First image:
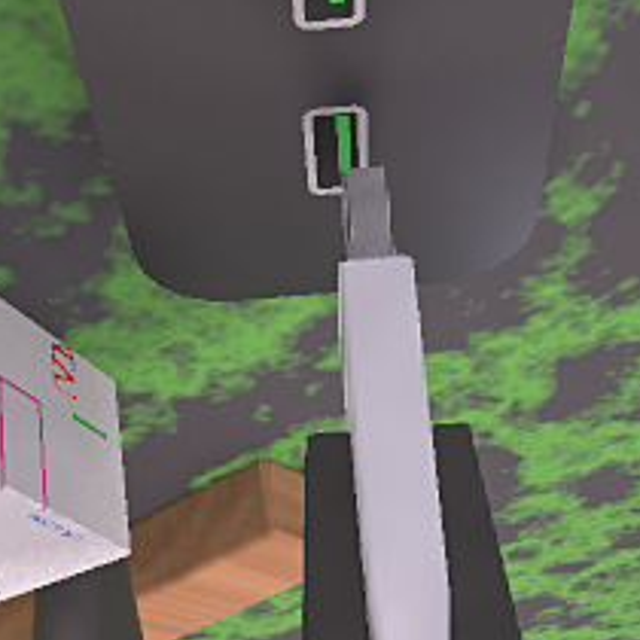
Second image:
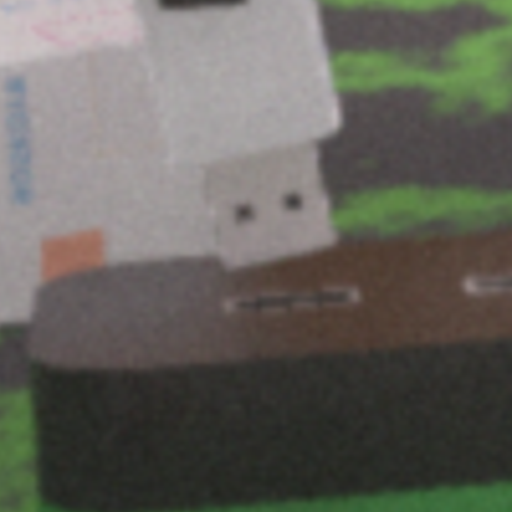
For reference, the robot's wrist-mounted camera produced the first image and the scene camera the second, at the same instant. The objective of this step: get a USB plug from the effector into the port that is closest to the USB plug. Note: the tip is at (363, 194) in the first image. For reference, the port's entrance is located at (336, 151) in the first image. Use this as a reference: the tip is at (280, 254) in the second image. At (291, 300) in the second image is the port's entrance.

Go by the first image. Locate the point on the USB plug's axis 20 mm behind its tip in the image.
(379, 362)

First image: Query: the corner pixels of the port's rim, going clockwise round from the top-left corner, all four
(311, 115), (357, 111), (359, 185), (317, 189)

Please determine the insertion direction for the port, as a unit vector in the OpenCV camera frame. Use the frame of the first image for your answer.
[-0.05, -0.86, 0.50]

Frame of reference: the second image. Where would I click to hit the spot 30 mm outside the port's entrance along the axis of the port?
(274, 23)

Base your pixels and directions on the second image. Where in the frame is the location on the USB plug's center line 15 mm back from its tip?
(249, 118)

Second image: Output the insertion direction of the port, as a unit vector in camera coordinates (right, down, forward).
[0.05, 1.00, 0.07]

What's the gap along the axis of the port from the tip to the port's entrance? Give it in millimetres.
5.6 mm

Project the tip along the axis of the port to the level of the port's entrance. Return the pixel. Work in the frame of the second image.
(283, 307)

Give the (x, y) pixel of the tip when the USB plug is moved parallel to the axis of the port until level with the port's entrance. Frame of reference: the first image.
(359, 155)

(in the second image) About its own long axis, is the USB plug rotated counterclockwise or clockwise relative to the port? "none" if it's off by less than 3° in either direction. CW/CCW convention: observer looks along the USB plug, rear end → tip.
none

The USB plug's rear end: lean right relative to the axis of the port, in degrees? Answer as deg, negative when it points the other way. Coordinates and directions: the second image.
-9

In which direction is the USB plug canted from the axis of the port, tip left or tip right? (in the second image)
Right

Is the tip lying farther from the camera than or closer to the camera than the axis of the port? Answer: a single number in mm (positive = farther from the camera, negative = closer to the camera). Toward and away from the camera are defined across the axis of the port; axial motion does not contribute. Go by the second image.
-2.5

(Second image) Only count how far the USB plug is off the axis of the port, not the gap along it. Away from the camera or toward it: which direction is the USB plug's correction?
Away from the camera.

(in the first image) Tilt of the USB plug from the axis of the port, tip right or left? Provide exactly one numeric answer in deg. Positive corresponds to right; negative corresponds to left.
1
